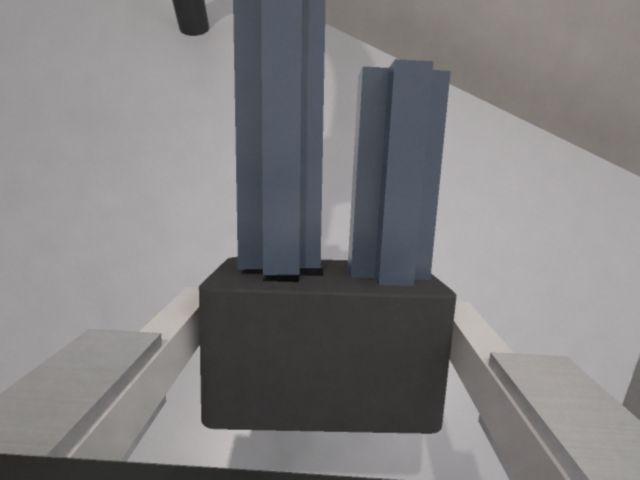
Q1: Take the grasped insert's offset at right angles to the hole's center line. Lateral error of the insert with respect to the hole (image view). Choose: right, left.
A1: Left

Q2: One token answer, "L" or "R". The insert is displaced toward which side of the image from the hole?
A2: L
